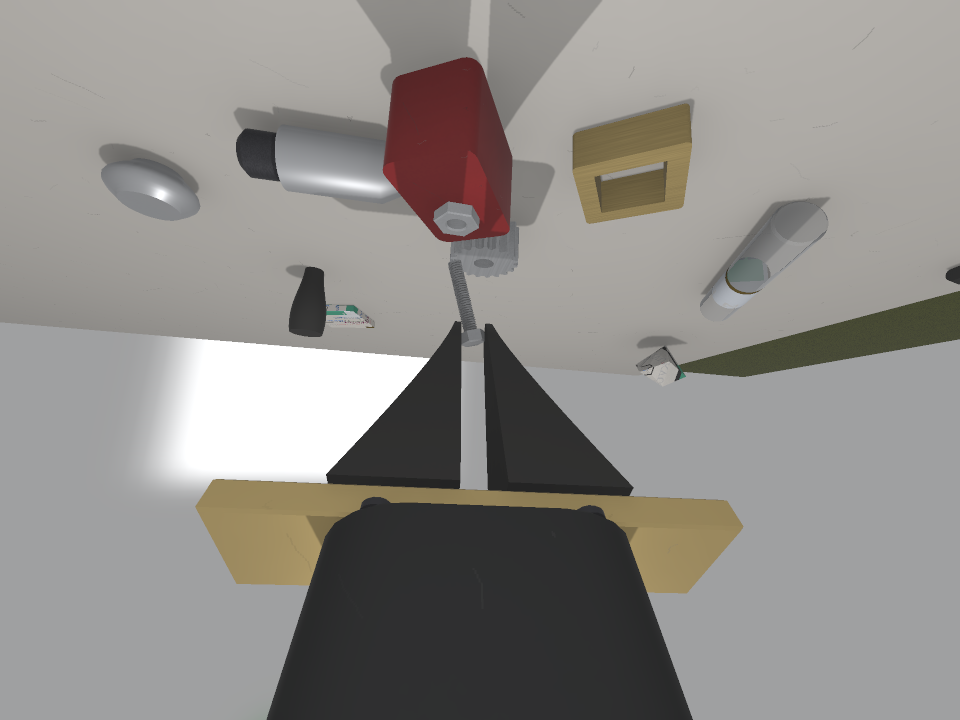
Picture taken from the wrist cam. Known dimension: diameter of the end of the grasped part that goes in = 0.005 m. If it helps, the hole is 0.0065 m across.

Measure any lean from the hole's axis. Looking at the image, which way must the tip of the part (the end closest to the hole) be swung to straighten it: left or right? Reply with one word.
right
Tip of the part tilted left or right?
Left
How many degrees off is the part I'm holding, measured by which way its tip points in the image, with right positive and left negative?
-16.2°
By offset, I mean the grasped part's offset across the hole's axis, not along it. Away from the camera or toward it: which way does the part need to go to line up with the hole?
toward
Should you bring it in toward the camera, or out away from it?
In toward the camera
